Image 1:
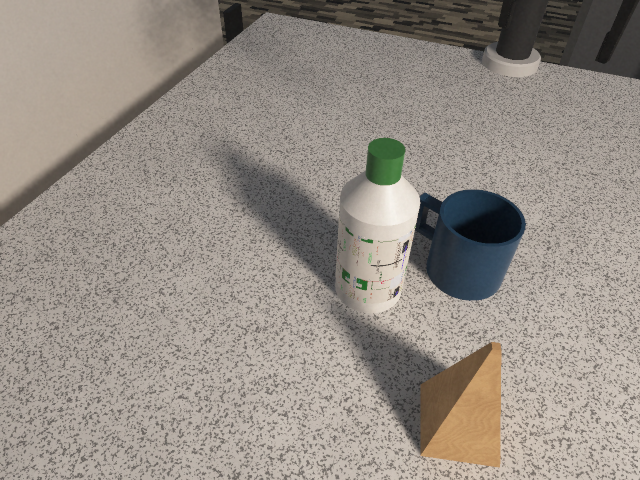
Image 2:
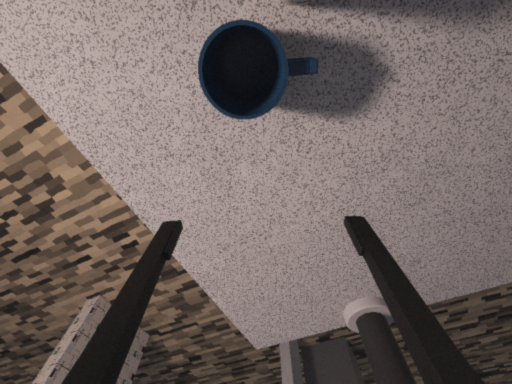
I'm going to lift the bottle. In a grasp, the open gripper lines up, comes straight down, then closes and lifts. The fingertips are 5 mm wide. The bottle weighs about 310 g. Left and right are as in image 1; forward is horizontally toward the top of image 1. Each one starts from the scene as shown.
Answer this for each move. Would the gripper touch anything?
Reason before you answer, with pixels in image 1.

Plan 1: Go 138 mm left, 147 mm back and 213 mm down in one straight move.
Path of the gripper's tip: [549, 43] to [360, 358]
Height above the table: 217 mm to 4 mm
After 145 mm, a finger hits the bottle at [407, 182].
Answer: Yes

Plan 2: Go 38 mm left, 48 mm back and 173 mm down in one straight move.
Path of the gripper's tip: [549, 43] to [463, 244]
Height above the table: 217 mm to 44 mm
After 150 mm, a finger hits the mug at [513, 237].
Answer: Yes
